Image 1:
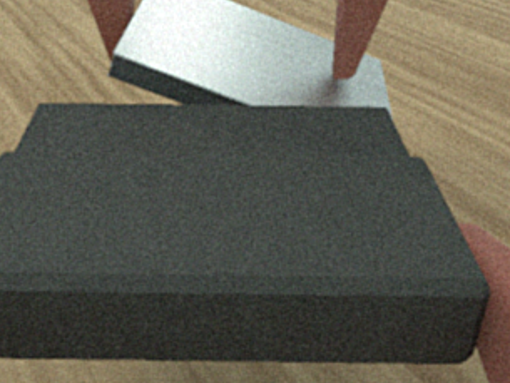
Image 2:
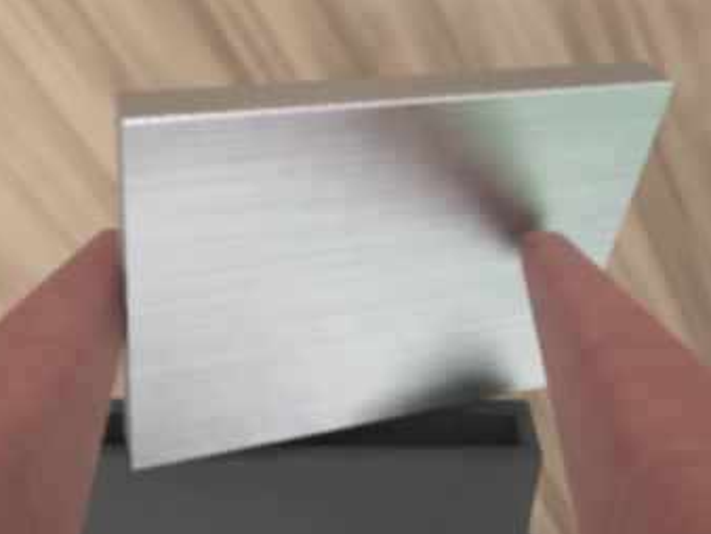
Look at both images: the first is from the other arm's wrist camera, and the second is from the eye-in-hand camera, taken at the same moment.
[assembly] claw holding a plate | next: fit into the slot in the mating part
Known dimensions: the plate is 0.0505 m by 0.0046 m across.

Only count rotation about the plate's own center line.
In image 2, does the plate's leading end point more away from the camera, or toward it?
Away

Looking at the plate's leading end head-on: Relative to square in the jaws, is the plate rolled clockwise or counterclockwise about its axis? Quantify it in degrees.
Clockwise, 19°
